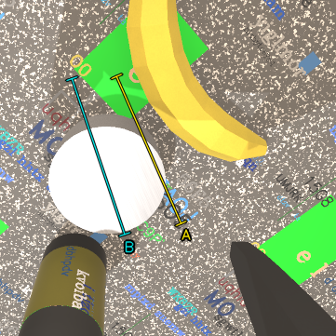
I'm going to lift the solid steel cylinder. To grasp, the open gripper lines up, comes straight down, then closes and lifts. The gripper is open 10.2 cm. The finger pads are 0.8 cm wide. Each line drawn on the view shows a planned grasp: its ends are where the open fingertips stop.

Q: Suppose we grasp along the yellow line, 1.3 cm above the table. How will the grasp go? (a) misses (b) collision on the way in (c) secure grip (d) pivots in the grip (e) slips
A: e
